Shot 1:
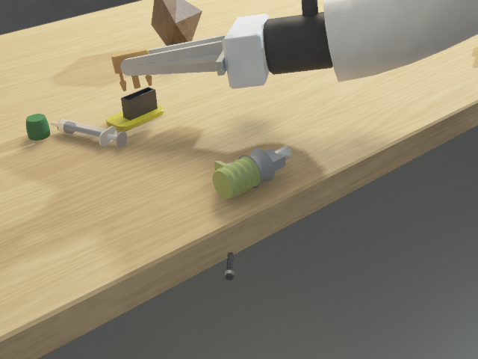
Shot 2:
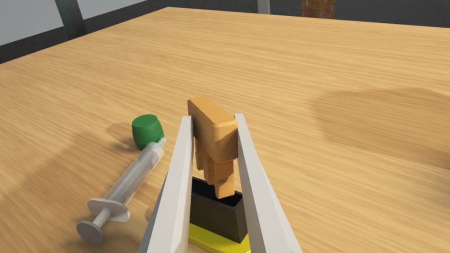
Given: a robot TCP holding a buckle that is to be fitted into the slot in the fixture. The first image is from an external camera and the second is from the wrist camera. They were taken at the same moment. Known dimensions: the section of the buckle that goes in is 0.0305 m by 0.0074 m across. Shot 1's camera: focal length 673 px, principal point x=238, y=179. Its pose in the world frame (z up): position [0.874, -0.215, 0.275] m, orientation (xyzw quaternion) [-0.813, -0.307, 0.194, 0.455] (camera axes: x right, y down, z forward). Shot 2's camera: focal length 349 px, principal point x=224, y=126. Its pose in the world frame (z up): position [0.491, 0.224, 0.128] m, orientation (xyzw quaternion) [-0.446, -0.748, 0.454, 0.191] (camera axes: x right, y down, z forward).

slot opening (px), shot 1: x=138, y=93
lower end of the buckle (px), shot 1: x=137, y=87
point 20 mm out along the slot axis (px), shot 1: x=135, y=73
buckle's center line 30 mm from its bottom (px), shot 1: x=130, y=56
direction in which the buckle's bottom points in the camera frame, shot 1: [0.15, 0.90, 0.41]
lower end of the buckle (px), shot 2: x=214, y=180
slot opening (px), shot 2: x=208, y=191
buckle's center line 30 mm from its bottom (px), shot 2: x=210, y=116
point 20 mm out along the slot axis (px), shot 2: x=202, y=154
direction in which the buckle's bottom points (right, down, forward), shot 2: [0.03, 0.92, 0.40]
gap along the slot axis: 4.8 mm
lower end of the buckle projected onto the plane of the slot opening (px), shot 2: x=215, y=188
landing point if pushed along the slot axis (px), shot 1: x=138, y=92
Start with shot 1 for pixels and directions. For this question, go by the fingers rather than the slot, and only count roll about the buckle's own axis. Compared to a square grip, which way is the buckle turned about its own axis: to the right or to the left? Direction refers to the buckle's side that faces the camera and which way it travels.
right
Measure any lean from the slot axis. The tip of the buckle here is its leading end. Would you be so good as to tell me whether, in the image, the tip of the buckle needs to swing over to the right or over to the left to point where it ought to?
It needs to swing 6° over to the left.
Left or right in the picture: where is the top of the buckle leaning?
Left
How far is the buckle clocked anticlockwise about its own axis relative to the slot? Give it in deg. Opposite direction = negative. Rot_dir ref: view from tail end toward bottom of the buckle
-34
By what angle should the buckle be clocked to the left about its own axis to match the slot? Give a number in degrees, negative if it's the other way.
-34
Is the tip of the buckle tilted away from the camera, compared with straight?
No
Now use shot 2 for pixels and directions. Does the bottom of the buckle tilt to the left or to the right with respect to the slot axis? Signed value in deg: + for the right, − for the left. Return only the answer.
-6
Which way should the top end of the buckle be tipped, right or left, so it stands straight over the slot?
It should be tipped left.
